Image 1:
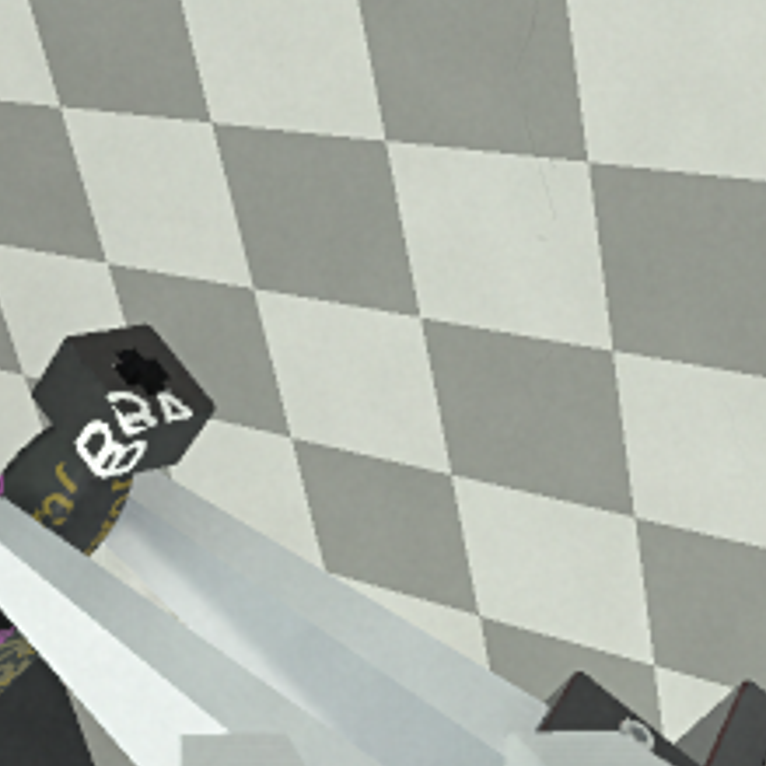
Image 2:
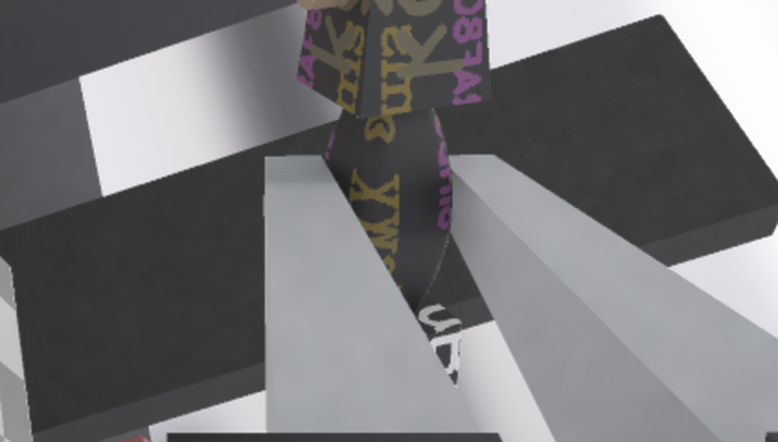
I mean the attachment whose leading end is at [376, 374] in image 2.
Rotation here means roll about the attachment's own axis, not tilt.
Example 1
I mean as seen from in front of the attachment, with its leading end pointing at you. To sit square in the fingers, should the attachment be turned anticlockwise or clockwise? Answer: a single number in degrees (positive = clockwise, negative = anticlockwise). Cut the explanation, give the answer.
-20.3
